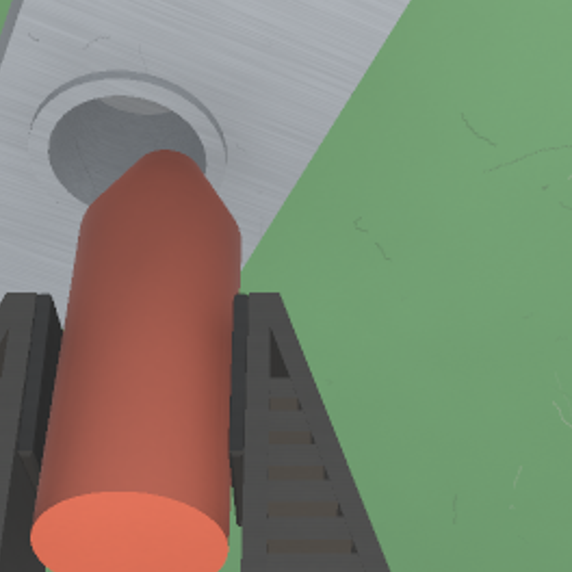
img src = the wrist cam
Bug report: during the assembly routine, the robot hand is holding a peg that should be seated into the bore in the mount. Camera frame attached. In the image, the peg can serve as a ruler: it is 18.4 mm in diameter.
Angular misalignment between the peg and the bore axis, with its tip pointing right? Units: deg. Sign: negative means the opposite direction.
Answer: 0
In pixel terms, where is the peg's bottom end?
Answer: [167, 176]
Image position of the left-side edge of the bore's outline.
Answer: [48, 148]
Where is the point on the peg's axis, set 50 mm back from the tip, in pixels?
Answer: [131, 533]
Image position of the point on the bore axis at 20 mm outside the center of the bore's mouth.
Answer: [111, 280]
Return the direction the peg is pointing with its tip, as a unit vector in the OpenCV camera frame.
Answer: [0.00, -0.78, 0.62]
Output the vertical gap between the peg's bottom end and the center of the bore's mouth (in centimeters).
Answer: 0.19 cm
